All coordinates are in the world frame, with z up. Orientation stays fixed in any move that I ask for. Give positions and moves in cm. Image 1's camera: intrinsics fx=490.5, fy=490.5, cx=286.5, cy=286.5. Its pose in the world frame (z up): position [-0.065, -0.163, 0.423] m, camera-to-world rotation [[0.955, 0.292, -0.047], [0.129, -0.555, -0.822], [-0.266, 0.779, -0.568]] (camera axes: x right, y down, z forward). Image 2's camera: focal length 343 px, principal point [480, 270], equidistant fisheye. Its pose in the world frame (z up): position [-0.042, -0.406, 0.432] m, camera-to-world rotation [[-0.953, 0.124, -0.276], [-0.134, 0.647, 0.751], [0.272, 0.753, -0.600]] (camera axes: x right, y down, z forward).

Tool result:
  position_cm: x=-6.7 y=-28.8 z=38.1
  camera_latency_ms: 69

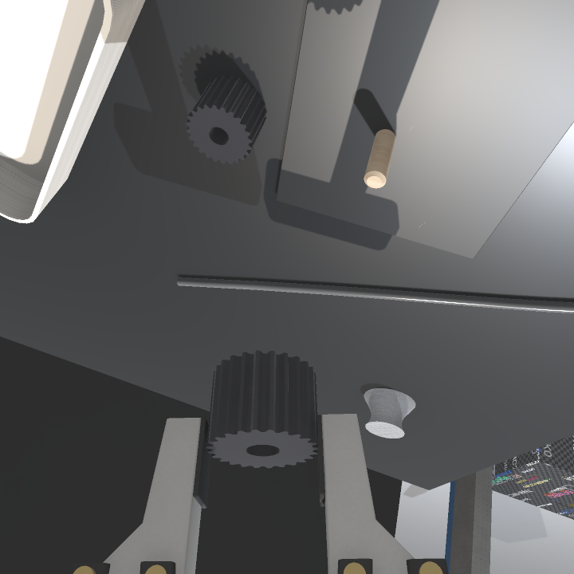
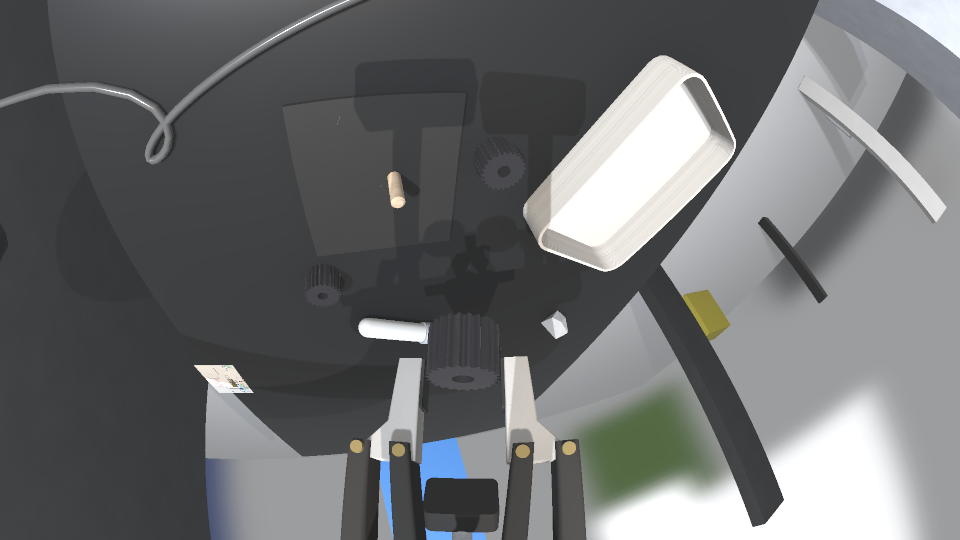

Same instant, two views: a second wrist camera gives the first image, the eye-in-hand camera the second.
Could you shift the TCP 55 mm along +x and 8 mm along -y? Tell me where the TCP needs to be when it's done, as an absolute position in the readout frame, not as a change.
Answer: x=-1.2 y=-29.6 z=38.1

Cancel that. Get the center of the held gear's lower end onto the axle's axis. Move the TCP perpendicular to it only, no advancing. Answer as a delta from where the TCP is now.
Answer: x=1.6 y=0.3 z=0.0
